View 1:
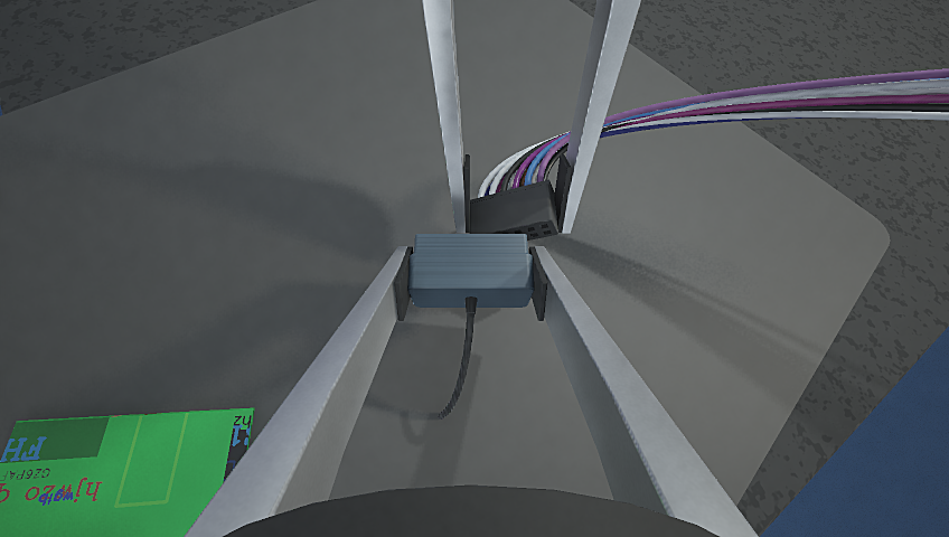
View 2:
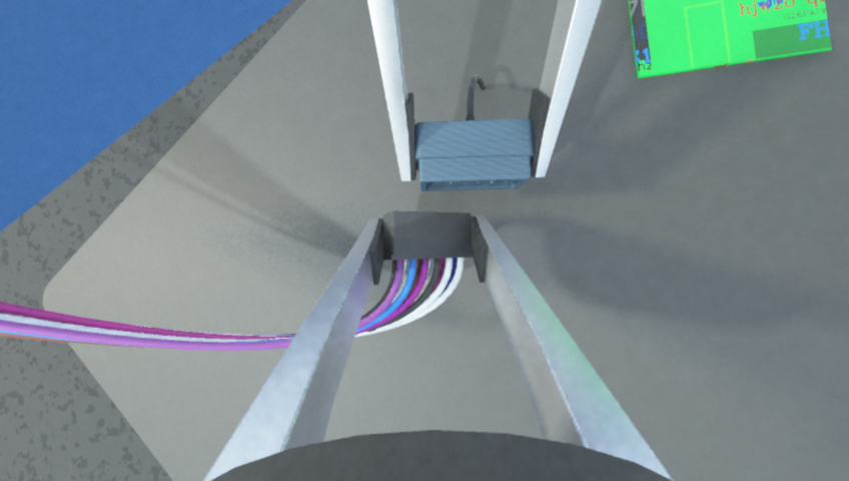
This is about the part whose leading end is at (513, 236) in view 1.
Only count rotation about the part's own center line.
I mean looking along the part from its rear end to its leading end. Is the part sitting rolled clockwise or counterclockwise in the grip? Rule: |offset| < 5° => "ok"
clockwise

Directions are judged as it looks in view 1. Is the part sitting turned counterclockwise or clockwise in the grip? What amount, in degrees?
counterclockwise, 24°
